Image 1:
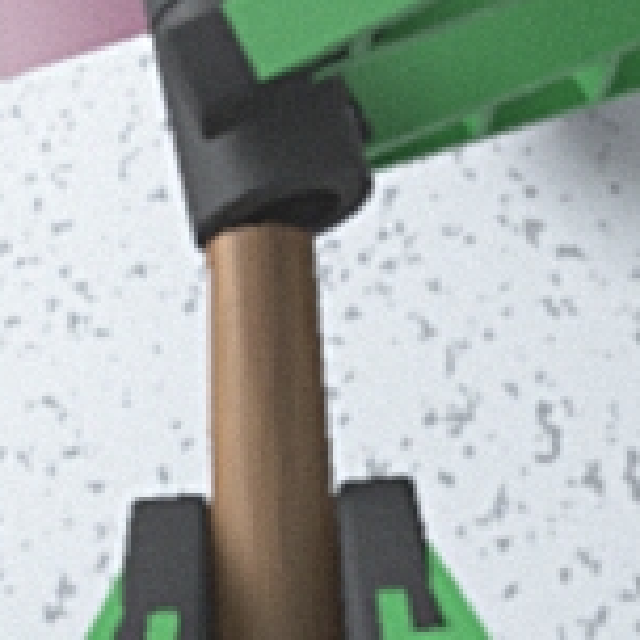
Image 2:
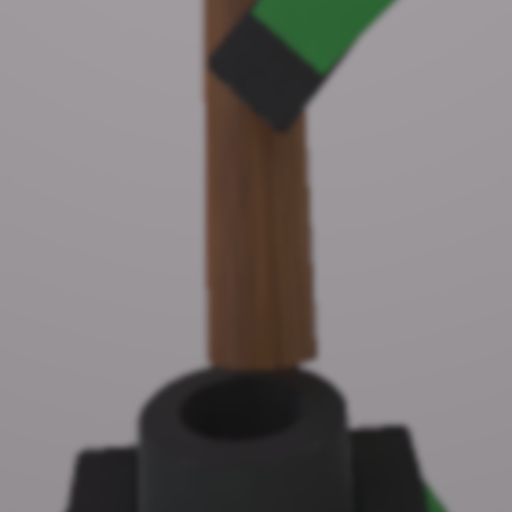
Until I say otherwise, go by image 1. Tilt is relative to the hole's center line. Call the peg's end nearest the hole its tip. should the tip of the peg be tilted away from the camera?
no

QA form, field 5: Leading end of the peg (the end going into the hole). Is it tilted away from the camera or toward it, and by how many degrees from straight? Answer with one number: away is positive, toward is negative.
3°

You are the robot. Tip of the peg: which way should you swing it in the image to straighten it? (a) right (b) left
b

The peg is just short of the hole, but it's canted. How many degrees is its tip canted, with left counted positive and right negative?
-12°

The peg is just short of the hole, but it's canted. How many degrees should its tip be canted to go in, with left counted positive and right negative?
+12°

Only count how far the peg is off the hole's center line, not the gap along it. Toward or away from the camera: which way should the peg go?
Away from the camera

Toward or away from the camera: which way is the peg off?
Toward the camera

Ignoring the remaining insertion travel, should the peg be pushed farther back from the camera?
Yes.

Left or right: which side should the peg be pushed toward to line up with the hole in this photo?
right

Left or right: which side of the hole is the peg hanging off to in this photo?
left

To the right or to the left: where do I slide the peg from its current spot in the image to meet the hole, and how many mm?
To the right, 3.4 mm
